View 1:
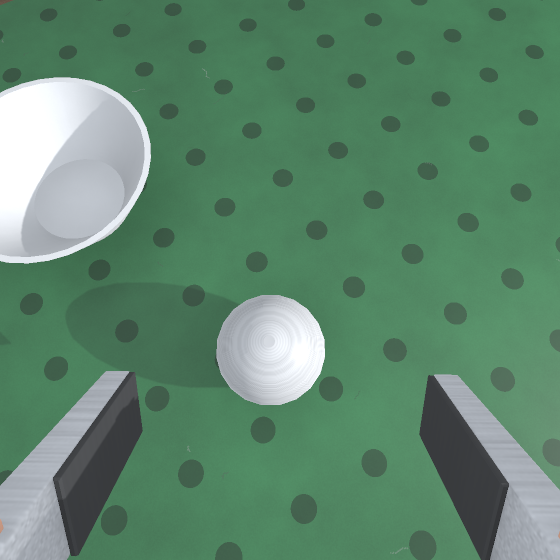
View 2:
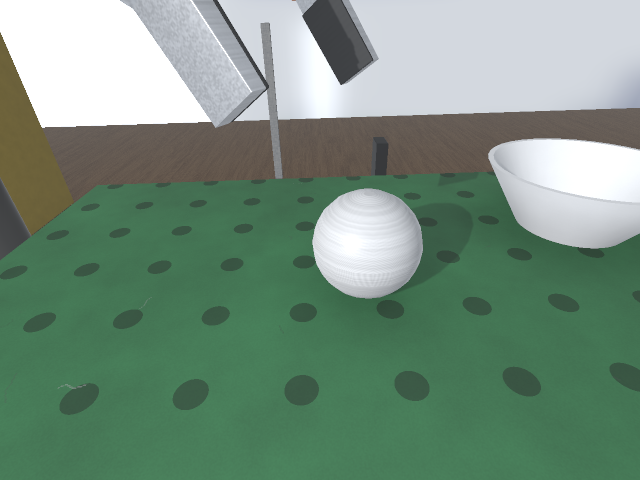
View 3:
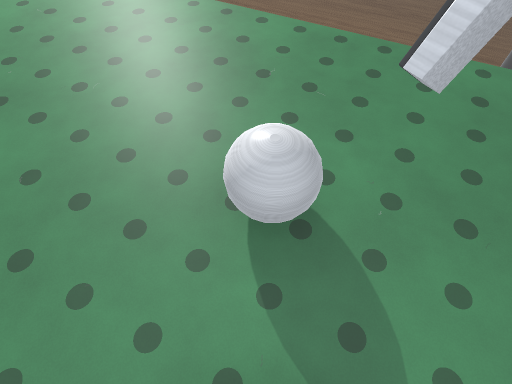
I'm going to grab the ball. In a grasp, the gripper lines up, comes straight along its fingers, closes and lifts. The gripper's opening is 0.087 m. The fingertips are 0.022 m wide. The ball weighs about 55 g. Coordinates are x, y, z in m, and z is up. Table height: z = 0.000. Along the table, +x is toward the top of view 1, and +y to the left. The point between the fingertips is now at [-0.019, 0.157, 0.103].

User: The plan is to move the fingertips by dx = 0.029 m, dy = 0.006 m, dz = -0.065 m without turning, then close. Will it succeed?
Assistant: Yes

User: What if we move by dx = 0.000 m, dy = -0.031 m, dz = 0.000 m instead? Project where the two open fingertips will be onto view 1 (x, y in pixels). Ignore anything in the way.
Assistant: [240, 401] and [524, 405]

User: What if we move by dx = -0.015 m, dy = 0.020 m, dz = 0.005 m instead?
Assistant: [56, 459] and [364, 463]

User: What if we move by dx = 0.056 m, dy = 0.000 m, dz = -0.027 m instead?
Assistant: [177, 259] and [384, 261]

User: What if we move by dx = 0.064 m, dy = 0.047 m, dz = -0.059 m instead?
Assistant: [103, 266] and [274, 268]

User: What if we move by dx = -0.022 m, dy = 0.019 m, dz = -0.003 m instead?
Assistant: [70, 480] and [363, 484]

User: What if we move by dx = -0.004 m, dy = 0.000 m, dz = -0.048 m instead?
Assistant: [179, 409] and [382, 412]

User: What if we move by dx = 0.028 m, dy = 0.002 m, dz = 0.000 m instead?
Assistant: [141, 310] and [405, 313]
